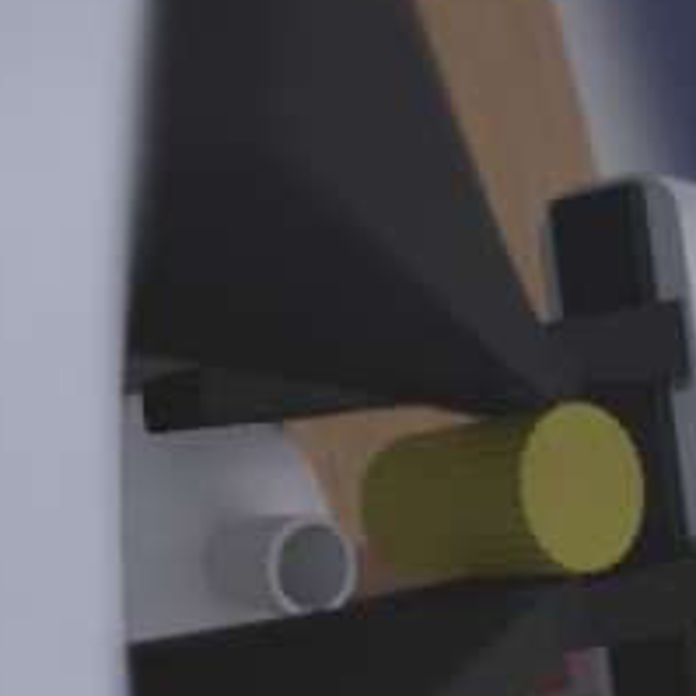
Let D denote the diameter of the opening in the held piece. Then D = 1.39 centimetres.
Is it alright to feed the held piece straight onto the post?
No. Swing the held piece's rear end 4 degrees toward the bottom of the picture, pivoting on its leading end. Shift the held piece 8 mm toward the bottom of the picture and 12 mm to the near side. Then push it straight on.
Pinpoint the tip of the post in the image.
(313,567)
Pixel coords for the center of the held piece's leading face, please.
(420,507)
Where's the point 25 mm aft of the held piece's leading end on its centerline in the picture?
(555,490)
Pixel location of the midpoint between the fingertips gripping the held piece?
(525,495)
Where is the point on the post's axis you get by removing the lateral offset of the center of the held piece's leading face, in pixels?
(334,568)
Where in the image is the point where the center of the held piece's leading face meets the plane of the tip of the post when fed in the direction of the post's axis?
(397,507)
